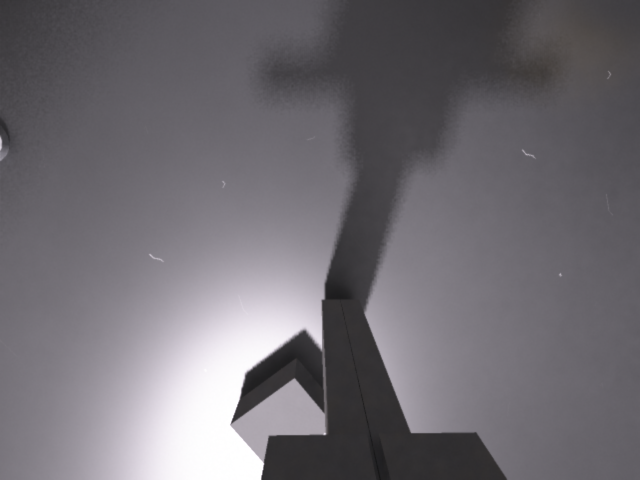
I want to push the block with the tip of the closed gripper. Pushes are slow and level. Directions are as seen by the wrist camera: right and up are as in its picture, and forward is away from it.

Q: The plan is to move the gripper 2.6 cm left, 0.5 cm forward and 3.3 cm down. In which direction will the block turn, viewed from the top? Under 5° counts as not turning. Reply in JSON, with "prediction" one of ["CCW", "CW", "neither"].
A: {"prediction": "CCW"}
